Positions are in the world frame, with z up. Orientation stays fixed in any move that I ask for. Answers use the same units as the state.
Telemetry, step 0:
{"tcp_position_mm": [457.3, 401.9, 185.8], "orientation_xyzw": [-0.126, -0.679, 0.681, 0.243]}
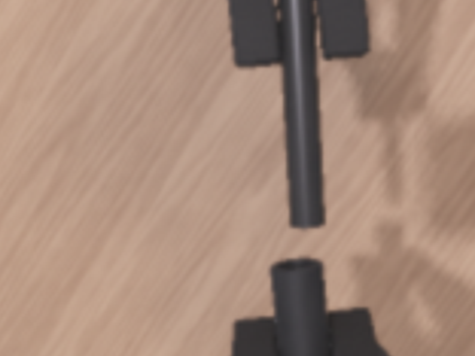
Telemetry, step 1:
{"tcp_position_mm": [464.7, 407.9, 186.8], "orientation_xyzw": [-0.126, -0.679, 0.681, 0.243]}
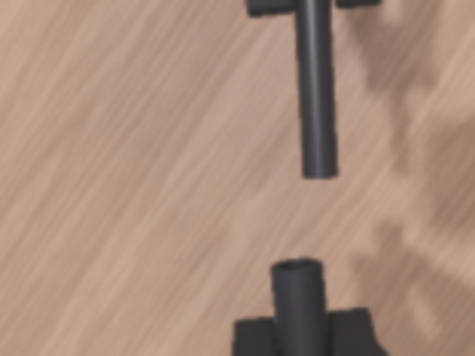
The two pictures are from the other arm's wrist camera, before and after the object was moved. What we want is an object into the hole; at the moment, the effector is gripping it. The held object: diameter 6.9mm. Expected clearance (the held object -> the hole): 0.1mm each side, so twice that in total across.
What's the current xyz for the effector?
[464.7, 407.9, 186.8]
